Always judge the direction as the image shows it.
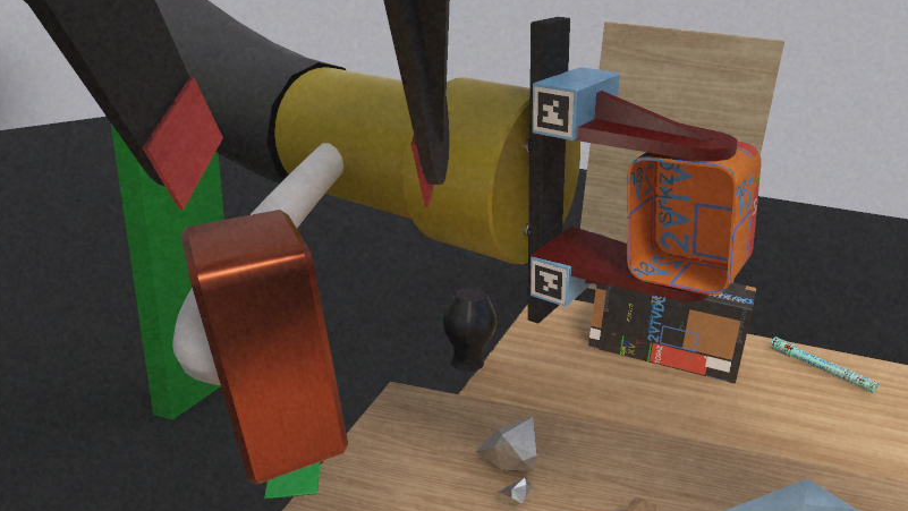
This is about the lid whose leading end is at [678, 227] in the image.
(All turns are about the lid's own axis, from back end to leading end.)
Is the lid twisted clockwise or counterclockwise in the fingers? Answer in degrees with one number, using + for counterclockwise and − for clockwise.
5
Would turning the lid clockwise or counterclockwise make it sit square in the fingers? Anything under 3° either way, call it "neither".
Clockwise
